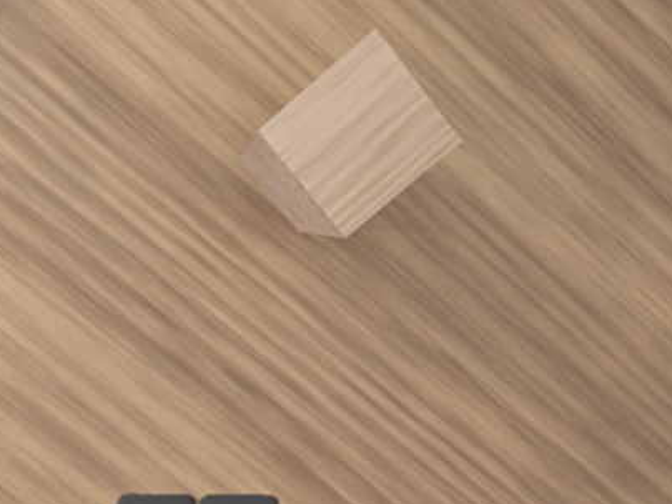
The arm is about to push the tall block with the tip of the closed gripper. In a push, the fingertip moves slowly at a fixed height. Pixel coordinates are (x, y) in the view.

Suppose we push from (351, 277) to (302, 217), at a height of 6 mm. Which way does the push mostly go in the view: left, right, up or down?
up

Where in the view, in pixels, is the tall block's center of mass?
(329, 151)

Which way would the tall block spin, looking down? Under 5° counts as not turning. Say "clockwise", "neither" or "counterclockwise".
clockwise
